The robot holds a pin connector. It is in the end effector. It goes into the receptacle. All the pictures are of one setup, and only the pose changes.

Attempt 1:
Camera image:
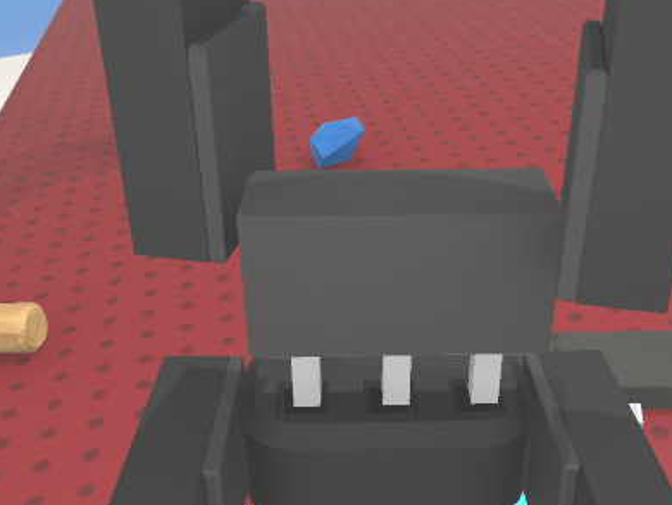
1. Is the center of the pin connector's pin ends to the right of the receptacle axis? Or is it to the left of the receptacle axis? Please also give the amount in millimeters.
right, 0.8 mm

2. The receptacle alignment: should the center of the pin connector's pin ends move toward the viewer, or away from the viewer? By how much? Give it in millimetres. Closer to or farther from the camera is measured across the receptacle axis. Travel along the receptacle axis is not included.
away, 0.3 mm

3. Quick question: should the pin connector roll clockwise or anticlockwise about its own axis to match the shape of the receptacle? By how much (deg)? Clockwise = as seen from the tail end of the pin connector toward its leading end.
0 deg
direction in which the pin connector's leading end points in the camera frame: [0.00, 0.87, 0.49]
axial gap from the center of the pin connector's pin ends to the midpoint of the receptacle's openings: 0.2 mm

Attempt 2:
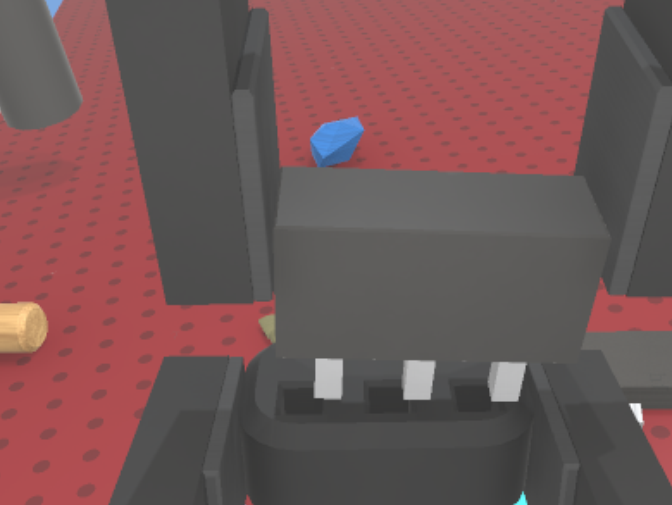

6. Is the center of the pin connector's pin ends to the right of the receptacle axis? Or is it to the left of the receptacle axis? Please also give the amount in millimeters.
right, 3.6 mm

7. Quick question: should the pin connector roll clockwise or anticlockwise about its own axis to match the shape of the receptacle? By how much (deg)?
0 deg
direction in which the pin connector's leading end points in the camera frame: [-0.06, 0.81, 0.59]
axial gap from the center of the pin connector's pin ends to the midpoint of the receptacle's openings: 1.0 mm

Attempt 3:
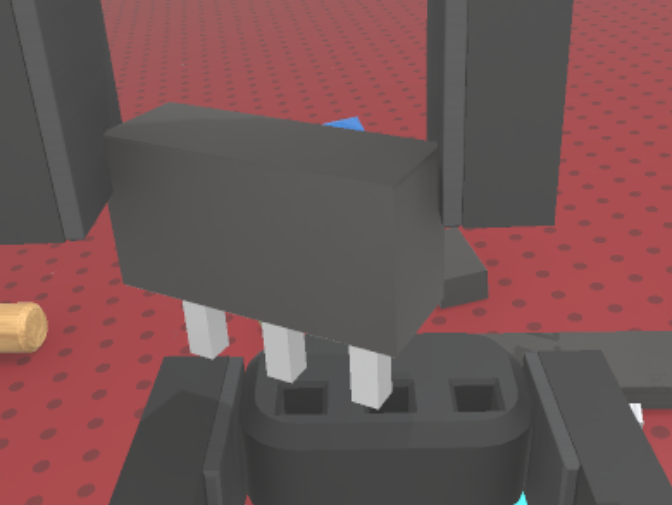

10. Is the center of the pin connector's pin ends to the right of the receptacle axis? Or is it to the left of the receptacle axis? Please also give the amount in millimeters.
left, 13.4 mm

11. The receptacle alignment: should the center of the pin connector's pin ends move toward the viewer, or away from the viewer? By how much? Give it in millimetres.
away, 5.0 mm

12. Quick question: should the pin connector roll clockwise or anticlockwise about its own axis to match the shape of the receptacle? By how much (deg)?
anticlockwise, 28 deg
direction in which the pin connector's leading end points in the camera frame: [0.02, 0.88, 0.47]
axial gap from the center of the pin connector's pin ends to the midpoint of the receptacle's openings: 8.6 mm

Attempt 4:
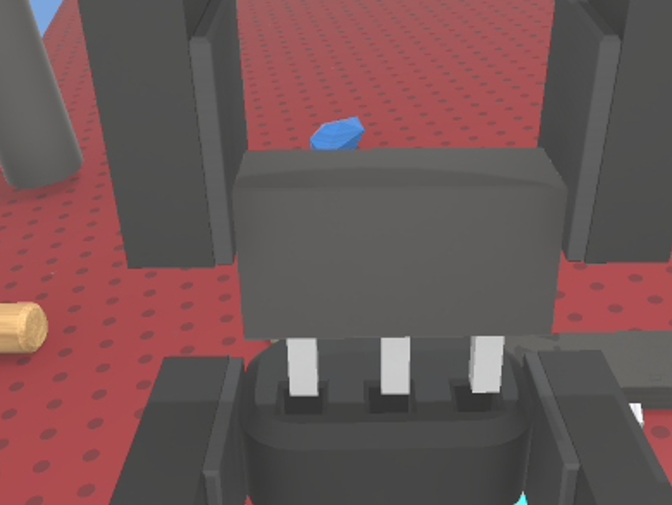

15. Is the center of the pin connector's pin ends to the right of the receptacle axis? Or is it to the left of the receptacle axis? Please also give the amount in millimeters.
right, 0.6 mm

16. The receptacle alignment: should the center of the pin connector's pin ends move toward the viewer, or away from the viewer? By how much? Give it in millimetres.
away, 1.9 mm

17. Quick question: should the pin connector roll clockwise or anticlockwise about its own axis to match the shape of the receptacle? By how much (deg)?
0 deg
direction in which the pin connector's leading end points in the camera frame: [0.00, 0.90, 0.44]
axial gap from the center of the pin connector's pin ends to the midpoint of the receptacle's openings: 3.3 mm

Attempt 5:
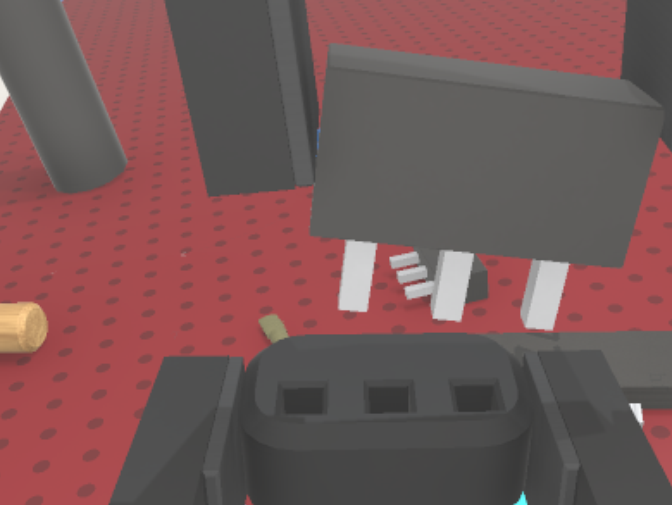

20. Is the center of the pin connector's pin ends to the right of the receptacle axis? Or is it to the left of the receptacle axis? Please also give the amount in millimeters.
right, 7.0 mm

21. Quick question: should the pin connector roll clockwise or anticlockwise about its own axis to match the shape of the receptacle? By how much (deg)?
0 deg
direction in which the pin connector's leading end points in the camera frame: [-0.13, 0.90, 0.41]
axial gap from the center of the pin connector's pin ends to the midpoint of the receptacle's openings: 14.0 mm

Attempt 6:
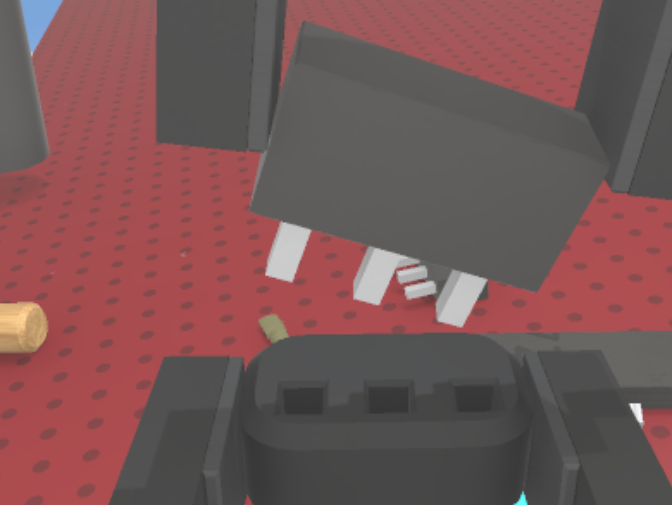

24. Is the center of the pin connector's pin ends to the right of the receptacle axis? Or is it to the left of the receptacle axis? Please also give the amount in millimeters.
left, 3.3 mm

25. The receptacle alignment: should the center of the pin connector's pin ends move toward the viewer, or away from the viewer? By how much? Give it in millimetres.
toward, 4.9 mm

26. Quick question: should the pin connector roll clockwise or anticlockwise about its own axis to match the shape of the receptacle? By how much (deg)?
0 deg
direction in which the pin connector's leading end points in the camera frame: [-0.33, 0.77, 0.54]
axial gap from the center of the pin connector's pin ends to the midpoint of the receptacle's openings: 13.6 mm

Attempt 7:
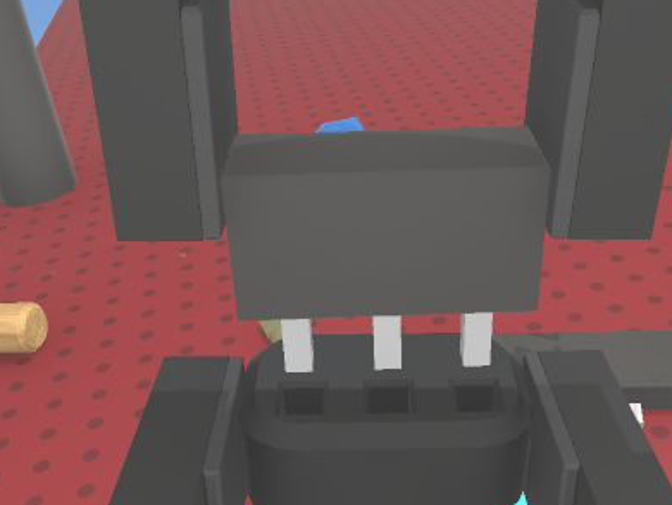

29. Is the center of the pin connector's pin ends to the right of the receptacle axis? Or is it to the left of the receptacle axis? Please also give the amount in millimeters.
left, 0.4 mm

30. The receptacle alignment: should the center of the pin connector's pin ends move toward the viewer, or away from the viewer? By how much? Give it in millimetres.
toward, 2.1 mm

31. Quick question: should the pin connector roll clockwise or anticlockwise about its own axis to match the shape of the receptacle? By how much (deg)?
0 deg
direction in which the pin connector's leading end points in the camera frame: [0.02, 0.87, 0.49]
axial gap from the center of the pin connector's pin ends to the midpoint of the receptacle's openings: 4.4 mm

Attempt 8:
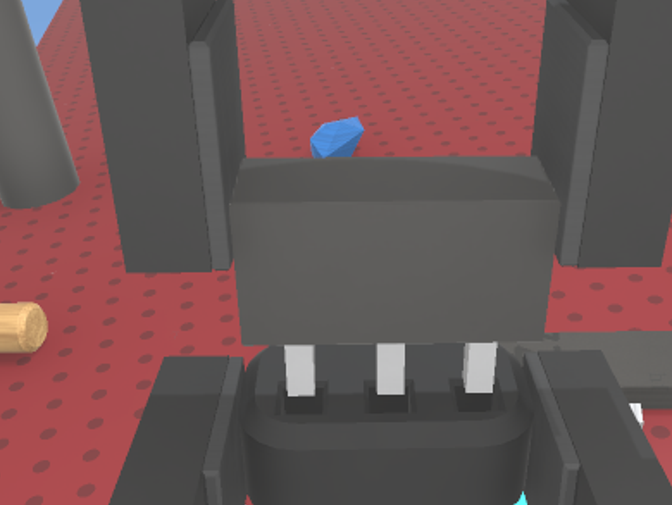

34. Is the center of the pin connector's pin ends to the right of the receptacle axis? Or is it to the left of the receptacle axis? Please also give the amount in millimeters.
0.0 mm

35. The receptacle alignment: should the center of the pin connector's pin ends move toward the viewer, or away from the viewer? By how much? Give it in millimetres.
0.0 mm

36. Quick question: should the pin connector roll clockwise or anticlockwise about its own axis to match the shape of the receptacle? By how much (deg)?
0 deg
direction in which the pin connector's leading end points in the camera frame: [0.00, 0.87, 0.49]
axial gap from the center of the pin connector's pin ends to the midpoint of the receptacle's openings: 1.7 mm
